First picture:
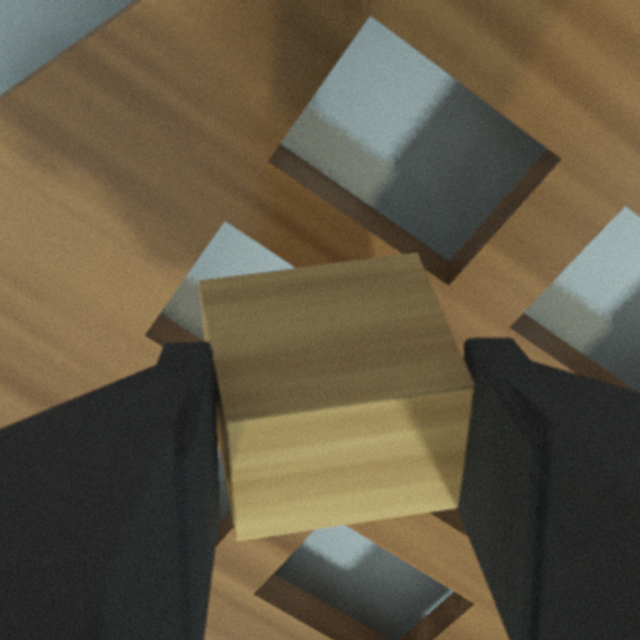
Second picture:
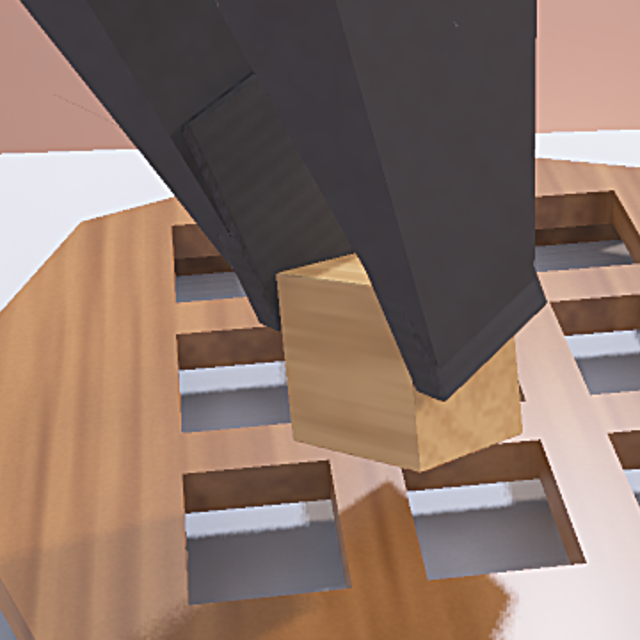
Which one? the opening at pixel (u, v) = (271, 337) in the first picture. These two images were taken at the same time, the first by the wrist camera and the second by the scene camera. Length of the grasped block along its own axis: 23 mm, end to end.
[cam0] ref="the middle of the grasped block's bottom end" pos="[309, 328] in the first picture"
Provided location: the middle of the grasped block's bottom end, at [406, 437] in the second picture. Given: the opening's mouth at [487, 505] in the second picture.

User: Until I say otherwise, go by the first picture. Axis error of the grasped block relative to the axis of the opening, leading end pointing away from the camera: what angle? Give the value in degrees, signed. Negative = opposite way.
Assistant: -6
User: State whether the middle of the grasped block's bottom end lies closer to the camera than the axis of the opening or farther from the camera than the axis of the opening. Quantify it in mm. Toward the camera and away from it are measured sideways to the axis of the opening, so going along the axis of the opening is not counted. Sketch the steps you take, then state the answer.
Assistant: The first picture: leading end at [309, 328], opening at [271, 337]
The second picture: leading end at [406, 437], opening at [487, 505]
Let g be the gap along the axis, d the offset away from the first picture's camera, and s the offset to the right in the first picture
s ≈ 4.4 mm
In the first picture it looks -2.2 mm out along the axis: 0.53 g + 0.85 d - 0.02 s = -2.2
In the second picture it looks 8.4 mm out along the axis: 0.79 g + 0.34 d + 0.51 s = 8.4
Solving: g = 12.1 mm, d = -10.0 mm
So: Closer, 10.0 mm
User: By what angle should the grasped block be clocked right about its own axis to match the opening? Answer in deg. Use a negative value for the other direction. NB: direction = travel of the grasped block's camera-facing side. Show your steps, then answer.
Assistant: Across its leading end, its midline runs from [204, 342] to [412, 314]
Matched to the opening, that would run from [220, 290] to [391, 362]
So it's rolled about 36° left
So: 36
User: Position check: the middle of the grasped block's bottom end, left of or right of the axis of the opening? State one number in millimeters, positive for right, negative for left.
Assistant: 4.4
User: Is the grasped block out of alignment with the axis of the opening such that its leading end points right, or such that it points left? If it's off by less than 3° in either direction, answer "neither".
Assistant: Left
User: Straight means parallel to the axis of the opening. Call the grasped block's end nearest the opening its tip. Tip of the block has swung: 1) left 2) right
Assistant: 1
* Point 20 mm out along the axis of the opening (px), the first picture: [247, 425]
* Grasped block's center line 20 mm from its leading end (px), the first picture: [345, 448]
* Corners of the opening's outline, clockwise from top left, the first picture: [225, 221], [401, 338], [311, 439], [144, 335]
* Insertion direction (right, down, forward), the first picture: [0.12, -0.58, 0.81]
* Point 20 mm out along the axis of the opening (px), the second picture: [488, 380]
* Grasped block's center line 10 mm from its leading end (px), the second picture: [399, 363]
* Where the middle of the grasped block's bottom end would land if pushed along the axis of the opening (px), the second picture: [407, 512]
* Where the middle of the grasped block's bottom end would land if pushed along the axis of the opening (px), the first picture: [319, 279]
